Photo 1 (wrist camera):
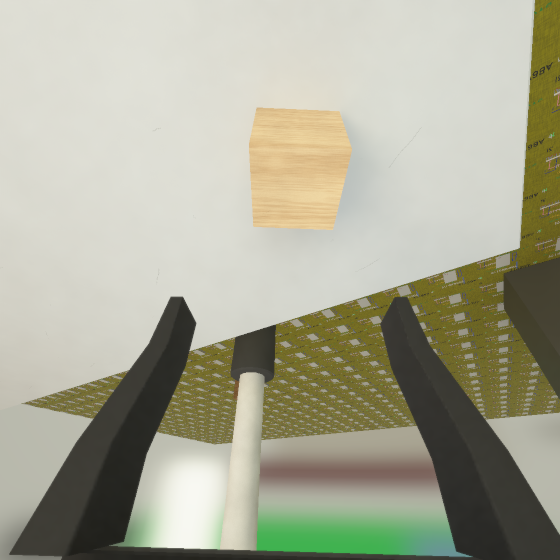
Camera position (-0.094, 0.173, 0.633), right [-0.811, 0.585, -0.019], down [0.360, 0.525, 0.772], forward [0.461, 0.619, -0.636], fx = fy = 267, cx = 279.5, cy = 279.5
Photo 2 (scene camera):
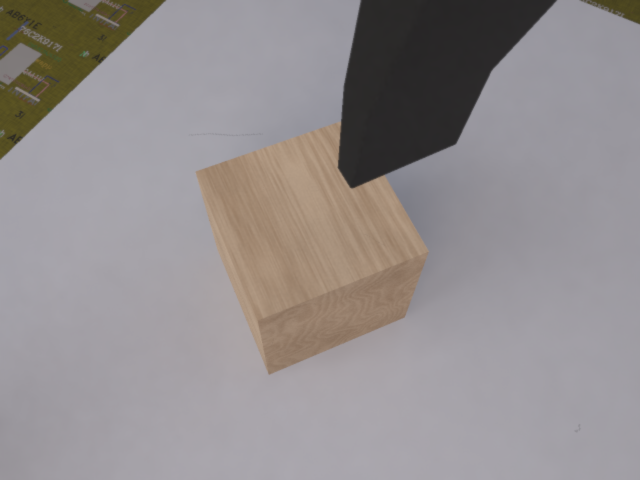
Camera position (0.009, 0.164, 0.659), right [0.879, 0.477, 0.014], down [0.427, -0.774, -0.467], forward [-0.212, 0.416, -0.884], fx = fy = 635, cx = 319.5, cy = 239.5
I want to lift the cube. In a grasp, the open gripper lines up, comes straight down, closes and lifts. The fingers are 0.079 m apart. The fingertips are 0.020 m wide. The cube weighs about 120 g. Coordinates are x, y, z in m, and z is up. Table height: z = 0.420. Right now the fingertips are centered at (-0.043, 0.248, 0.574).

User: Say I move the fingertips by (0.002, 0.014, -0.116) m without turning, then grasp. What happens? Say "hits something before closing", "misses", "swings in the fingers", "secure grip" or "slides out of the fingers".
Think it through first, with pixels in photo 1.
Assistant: Open fingertips: (241, 184) and (352, 183)
Their height above the table: 0.038 m
Way in: clear.
The fingers overlap it by 0.021 m from their tips.
Width at the pads: 0.059 m
Once gripped, the pads press on it head-on.
Weight: about 120 g
Center of mass: (295, 170), 0.005 m horizontally from the middle of where it's gripped
The pads can hold that.
Answer: secure grip

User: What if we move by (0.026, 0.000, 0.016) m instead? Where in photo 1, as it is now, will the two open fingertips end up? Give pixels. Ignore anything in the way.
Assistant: (141, 361) and (332, 363)

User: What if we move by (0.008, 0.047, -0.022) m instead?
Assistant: (253, 319) and (390, 320)

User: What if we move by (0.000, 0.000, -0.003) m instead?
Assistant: (191, 305) and (385, 306)

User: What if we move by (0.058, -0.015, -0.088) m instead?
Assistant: (146, 217) and (262, 216)

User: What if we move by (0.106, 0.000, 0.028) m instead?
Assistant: (45, 417) and (194, 420)

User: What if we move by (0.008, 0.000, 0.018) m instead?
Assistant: (165, 357) and (375, 359)

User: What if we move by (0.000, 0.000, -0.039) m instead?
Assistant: (208, 245) and (368, 244)

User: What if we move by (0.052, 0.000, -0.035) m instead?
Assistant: (145, 287) and (281, 287)
